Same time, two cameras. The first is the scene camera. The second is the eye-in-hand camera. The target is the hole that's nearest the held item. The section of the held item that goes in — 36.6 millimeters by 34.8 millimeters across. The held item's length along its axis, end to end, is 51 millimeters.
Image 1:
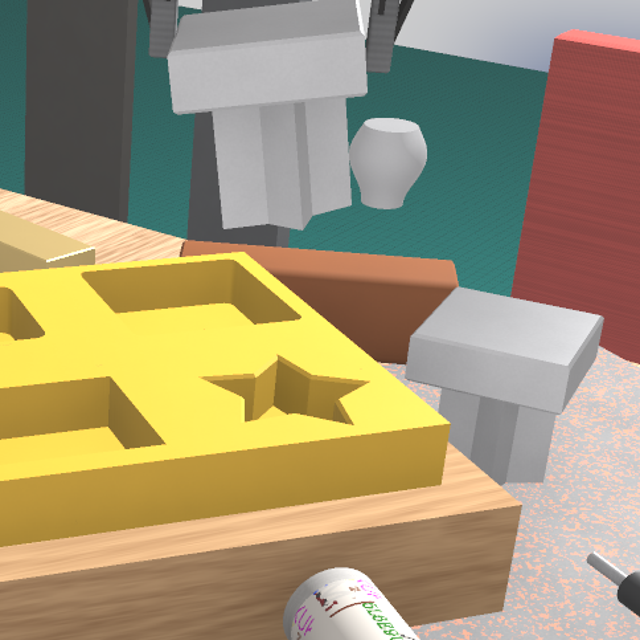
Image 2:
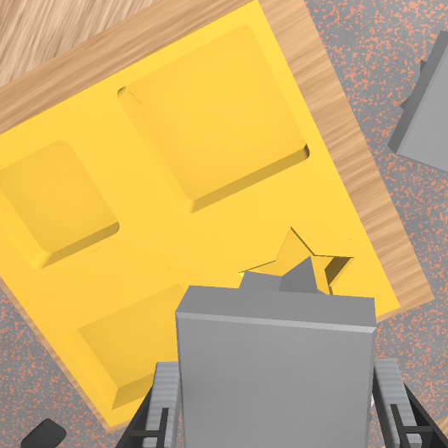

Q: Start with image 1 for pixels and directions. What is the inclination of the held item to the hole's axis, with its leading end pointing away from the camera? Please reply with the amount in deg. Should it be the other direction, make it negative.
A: -0.3
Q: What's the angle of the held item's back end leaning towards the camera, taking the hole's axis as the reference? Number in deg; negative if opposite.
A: -0.3
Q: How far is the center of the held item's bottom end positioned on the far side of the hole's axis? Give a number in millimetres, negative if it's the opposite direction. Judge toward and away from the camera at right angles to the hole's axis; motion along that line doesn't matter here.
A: 16.9
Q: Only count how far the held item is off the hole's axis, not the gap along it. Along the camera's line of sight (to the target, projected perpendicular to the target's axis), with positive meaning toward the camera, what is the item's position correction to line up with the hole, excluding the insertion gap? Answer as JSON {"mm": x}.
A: {"mm": 16.9}
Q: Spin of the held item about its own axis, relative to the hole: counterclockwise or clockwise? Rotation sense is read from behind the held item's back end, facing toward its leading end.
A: Clockwise
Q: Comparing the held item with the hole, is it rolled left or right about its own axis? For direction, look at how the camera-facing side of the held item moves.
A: Left
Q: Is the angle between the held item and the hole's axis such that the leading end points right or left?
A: Right
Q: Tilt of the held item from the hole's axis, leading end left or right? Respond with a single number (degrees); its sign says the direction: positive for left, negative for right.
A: -9.4
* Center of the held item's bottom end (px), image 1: [281, 211]
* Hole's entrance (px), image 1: [288, 391]
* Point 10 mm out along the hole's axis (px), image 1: [291, 358]
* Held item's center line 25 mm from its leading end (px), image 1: [274, 122]
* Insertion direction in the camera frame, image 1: [-0.03, 0.88, 0.47]
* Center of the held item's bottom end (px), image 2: [291, 303]
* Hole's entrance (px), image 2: [298, 282]
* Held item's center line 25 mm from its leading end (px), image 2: [283, 346]
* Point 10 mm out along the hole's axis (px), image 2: [300, 294]
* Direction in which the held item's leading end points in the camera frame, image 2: [0.17, -0.34, 0.92]
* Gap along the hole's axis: 46.3 mm
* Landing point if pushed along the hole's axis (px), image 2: [283, 245]
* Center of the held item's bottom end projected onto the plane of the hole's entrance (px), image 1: [266, 365]
